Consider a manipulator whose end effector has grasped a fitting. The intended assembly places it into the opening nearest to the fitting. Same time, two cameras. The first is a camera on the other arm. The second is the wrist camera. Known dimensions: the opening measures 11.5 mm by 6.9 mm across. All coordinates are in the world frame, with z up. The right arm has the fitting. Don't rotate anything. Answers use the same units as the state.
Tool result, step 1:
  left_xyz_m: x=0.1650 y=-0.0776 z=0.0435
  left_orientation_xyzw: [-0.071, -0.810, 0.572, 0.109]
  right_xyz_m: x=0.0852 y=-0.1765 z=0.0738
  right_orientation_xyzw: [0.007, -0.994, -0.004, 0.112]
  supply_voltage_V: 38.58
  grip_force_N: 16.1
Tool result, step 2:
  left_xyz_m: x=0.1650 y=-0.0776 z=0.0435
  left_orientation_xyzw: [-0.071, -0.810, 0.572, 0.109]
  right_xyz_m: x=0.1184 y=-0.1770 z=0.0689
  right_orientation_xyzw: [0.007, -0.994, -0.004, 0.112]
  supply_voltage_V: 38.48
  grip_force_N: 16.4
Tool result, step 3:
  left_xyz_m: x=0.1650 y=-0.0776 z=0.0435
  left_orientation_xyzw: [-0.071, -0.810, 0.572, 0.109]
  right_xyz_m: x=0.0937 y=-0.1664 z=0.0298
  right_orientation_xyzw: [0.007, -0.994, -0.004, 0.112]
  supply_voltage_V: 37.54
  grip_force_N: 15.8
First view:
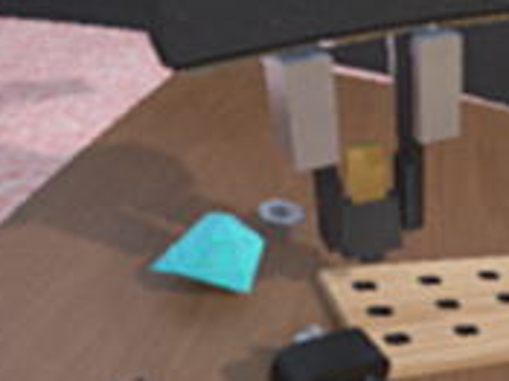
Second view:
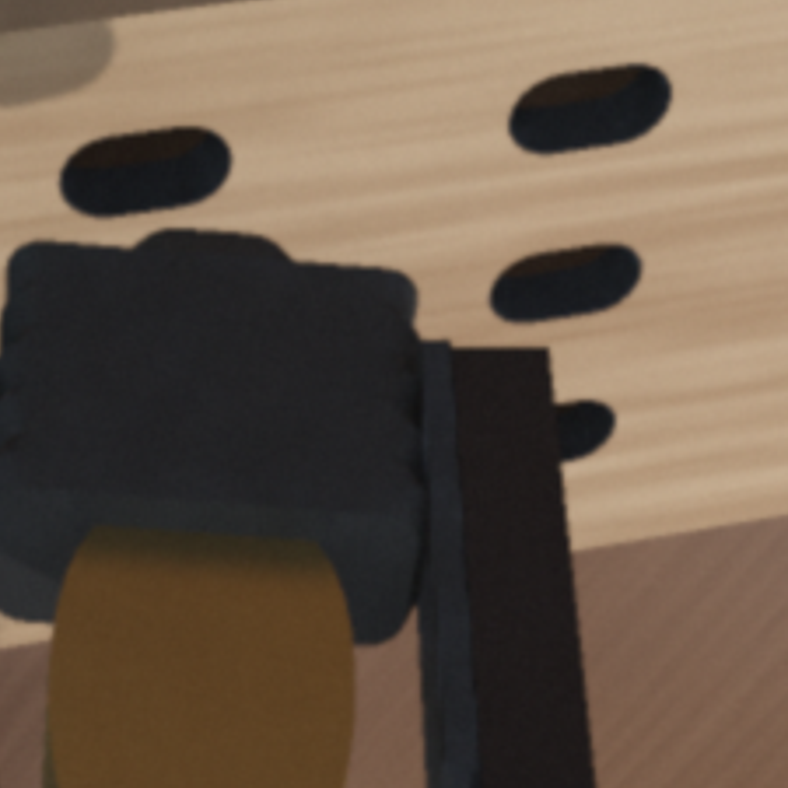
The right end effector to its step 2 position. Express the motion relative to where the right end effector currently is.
x=0.0247 y=-0.0106 z=0.0391
